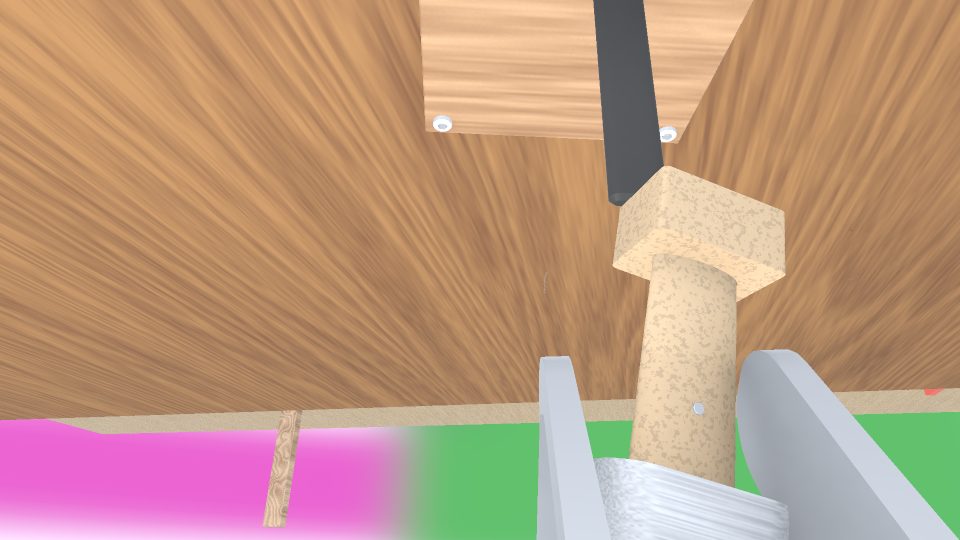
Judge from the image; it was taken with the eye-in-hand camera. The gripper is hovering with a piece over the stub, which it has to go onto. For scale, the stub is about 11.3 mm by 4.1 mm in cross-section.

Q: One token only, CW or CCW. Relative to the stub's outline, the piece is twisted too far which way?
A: CW

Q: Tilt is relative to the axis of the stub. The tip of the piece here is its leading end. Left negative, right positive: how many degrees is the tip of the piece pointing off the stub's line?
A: 10°

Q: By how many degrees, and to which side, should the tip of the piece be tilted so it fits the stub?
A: 10° to the left

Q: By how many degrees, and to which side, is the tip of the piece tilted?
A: 10° to the right

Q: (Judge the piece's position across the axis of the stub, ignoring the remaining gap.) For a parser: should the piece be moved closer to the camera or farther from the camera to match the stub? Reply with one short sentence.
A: It should be moved farther from the camera.

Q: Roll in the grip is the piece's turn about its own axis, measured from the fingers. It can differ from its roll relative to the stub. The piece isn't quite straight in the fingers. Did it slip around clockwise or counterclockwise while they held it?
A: It slipped around clockwise, 20 degrees.

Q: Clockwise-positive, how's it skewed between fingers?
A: +20°

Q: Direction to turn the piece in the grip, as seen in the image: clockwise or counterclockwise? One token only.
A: counterclockwise

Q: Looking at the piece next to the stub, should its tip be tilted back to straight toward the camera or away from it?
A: Its tip should be tilted back toward the camera.

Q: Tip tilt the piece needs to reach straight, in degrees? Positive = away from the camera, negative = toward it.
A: -6°

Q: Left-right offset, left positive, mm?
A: -10.0 mm

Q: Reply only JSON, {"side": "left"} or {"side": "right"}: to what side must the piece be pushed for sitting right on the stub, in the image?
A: {"side": "left"}
